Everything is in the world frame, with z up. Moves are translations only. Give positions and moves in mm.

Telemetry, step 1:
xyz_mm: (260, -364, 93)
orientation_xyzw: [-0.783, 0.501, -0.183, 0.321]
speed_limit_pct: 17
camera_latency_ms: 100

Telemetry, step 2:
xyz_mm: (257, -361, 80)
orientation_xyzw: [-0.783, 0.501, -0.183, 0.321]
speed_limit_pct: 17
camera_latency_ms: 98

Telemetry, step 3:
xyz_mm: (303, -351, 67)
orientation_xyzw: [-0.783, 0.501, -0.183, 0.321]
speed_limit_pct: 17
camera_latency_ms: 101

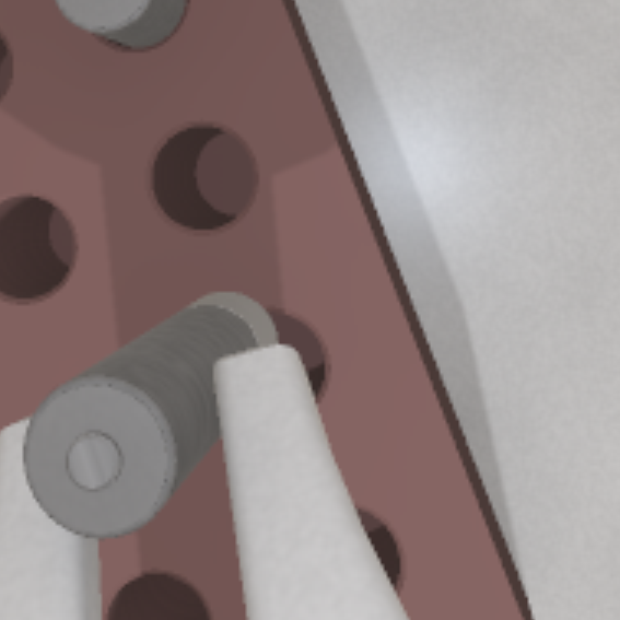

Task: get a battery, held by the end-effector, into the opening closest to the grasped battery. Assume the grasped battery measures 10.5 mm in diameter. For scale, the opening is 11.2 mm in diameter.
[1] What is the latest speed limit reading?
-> 17%
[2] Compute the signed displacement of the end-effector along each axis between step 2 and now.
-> (46, 10, -13)
